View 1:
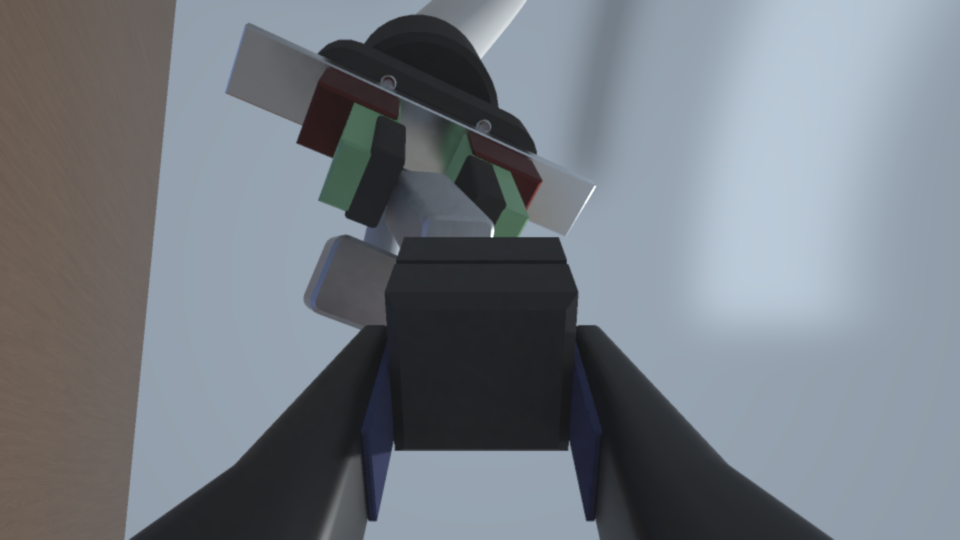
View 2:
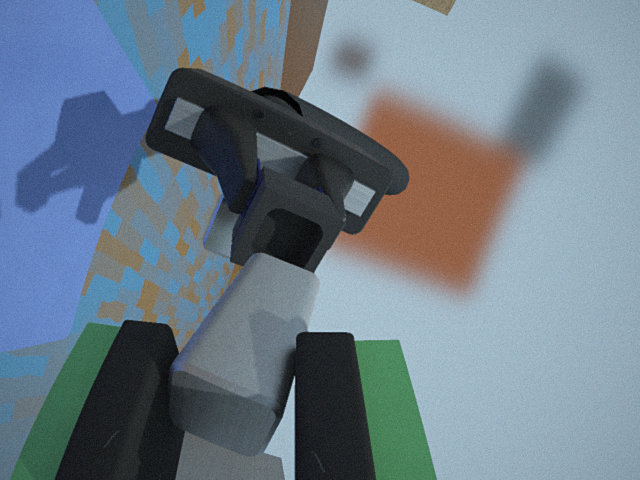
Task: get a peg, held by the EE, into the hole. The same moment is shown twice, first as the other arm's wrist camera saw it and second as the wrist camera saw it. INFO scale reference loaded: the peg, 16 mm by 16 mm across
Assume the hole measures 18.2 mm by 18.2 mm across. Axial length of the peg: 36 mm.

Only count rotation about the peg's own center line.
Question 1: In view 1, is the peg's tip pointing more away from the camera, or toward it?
toward

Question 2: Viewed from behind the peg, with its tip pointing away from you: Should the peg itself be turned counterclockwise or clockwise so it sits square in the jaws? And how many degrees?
counterclockwise, 17 deg

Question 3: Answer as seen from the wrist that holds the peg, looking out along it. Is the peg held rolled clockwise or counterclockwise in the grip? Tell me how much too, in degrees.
clockwise, 17 deg
